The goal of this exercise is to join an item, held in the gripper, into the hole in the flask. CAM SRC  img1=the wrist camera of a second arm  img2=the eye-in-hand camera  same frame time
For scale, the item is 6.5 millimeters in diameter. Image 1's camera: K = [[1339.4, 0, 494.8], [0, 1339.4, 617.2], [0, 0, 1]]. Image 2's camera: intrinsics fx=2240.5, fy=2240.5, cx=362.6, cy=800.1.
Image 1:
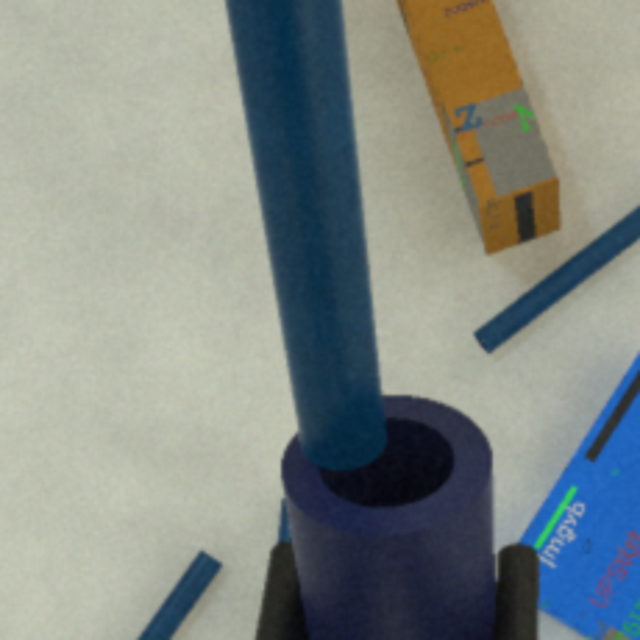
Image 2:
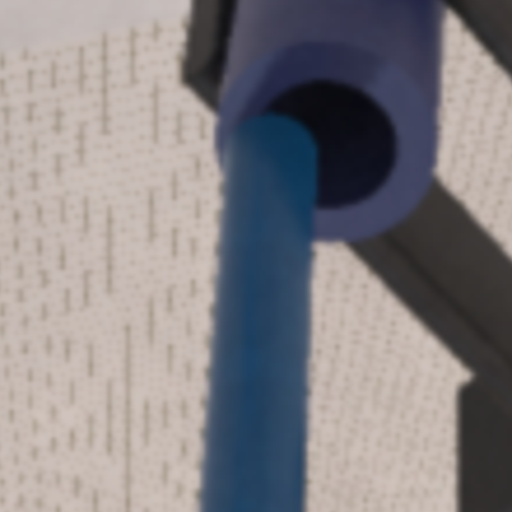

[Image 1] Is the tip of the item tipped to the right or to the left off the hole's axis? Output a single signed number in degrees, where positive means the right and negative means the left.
0
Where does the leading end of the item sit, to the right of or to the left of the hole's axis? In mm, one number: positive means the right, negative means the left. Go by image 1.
-3.0
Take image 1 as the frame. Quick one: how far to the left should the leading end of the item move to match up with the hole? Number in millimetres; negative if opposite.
-3.0
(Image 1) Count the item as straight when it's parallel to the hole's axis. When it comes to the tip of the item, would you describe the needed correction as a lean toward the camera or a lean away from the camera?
Toward
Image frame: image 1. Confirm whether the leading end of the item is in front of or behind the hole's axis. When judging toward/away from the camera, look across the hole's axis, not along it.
Behind
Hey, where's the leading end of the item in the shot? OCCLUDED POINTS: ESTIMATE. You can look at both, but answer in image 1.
(343, 439)
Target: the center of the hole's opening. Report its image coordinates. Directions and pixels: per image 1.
(386, 461)
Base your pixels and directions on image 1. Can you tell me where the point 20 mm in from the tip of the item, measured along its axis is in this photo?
(312, 211)
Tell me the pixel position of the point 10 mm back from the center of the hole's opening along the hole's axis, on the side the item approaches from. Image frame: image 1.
(376, 351)
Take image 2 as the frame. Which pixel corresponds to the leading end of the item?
(270, 155)
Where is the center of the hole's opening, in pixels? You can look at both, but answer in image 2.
(326, 145)
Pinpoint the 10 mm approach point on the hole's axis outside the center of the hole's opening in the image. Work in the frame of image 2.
(316, 224)
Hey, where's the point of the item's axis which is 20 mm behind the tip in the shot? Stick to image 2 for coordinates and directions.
(261, 333)
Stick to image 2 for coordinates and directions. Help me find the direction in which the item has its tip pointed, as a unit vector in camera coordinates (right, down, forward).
[0.00, -0.76, 0.65]
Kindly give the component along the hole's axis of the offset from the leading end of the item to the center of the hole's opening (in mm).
0.4 mm
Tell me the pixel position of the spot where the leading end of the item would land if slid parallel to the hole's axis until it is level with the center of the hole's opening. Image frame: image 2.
(270, 152)
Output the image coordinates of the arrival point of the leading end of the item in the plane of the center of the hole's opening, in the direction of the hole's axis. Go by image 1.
(344, 443)
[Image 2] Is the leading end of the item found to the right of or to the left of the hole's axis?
Left
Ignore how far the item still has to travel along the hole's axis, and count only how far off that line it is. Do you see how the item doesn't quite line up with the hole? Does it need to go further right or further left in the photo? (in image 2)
It needs to go further right.
